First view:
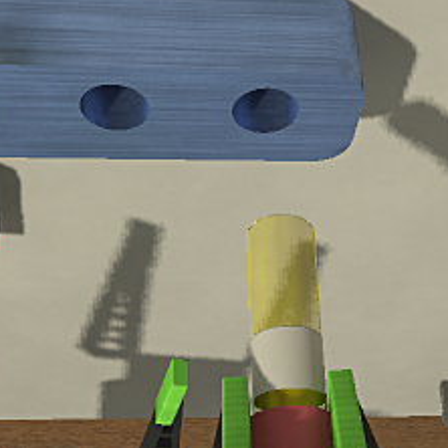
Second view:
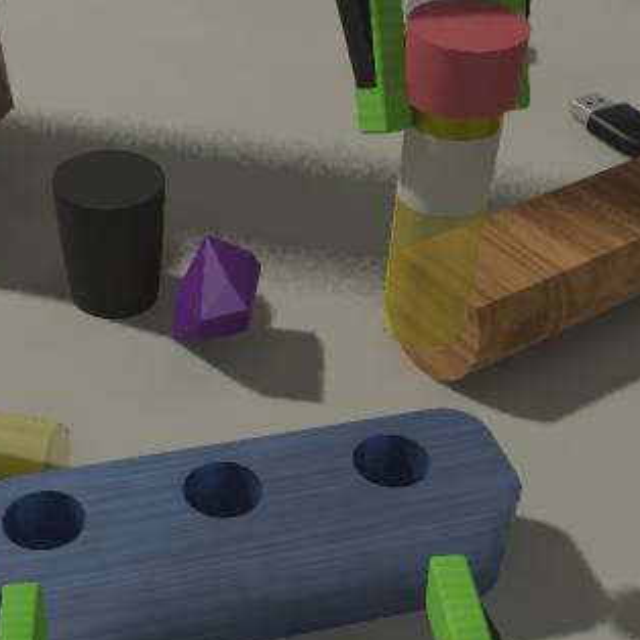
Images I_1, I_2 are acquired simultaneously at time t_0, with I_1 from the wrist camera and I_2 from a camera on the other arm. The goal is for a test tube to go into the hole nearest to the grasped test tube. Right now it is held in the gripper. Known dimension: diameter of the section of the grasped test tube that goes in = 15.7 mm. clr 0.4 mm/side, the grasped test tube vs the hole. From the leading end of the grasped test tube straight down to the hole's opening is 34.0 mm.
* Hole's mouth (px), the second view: (391, 460)
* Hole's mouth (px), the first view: (265, 111)
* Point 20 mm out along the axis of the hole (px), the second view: (404, 385)
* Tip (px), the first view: (280, 230)
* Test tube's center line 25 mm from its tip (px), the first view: (285, 327)
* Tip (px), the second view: (422, 327)
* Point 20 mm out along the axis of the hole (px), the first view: (270, 178)
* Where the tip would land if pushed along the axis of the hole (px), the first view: (271, 112)

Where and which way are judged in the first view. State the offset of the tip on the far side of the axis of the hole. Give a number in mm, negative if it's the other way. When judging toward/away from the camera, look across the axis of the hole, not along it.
0.6

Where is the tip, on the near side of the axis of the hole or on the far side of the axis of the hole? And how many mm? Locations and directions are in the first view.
0.6 mm to the far side
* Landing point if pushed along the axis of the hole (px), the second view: (399, 460)
